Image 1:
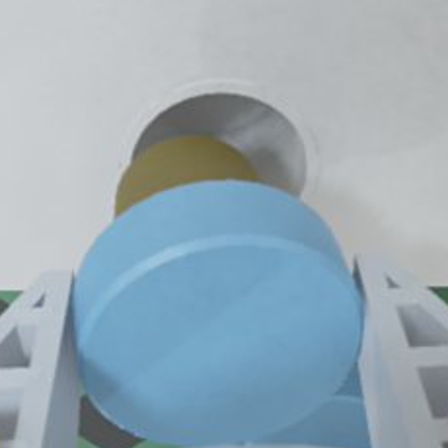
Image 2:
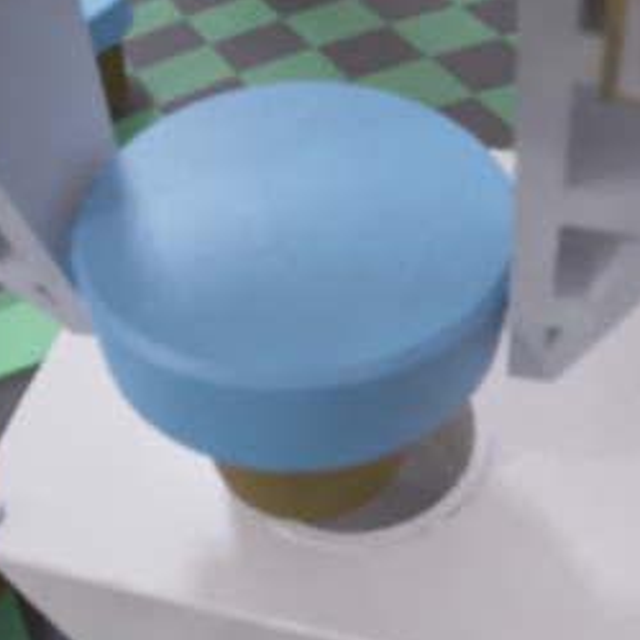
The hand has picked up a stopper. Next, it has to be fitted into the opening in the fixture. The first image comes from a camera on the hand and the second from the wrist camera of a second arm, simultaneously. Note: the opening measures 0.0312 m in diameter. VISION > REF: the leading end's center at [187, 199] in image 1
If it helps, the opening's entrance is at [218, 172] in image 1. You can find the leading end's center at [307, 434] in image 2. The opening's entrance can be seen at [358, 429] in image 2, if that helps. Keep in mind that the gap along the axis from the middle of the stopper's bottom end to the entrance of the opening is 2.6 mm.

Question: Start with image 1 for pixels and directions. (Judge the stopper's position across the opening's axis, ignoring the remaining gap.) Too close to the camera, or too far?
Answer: Too far.

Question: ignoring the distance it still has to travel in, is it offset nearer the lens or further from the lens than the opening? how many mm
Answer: further from the lens, 3.5 mm

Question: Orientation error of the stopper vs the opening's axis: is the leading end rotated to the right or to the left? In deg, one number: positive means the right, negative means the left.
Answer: -6.9

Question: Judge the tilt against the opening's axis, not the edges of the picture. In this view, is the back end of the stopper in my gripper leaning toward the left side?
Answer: No
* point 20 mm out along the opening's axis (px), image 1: [223, 243]
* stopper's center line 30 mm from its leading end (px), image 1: [213, 311]
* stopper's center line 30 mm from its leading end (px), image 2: [299, 272]
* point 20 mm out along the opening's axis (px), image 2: [341, 329]
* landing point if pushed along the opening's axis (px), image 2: [310, 445]
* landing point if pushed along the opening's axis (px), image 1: [187, 190]
